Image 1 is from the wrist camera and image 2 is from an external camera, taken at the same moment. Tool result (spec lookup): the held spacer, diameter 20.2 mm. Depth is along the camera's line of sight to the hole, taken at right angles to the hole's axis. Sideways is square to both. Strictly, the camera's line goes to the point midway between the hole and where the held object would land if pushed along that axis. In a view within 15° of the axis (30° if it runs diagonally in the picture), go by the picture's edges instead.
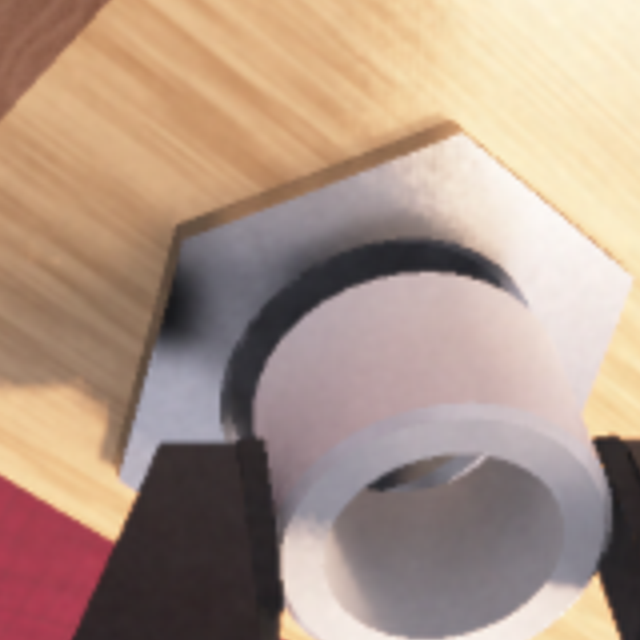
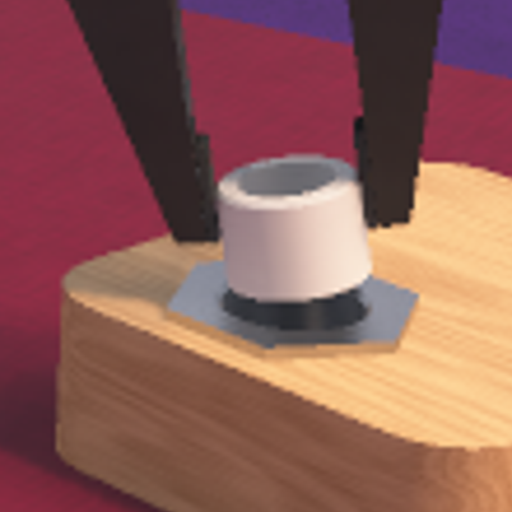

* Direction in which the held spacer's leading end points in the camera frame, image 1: [0.03, -0.35, 0.94]
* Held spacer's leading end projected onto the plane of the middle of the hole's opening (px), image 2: (297, 299)
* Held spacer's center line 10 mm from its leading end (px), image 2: (290, 210)
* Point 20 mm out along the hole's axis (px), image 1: (483, 572)
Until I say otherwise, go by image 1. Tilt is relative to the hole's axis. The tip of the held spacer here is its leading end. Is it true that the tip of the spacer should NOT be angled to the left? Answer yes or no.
no
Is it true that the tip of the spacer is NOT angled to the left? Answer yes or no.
yes
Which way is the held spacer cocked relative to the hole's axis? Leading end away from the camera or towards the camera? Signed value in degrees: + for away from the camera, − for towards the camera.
5
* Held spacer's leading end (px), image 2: (299, 274)
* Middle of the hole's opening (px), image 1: (381, 382)
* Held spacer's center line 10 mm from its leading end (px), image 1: (432, 500)
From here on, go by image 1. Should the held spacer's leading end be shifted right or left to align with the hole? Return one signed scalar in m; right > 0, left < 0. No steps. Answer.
-0.0008
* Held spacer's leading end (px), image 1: (409, 406)
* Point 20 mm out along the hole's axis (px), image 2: (301, 172)
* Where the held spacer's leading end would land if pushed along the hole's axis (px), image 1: (391, 372)
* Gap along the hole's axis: 0.0040 m
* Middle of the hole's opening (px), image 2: (293, 300)
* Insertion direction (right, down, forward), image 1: [-0.15, -0.35, 0.92]
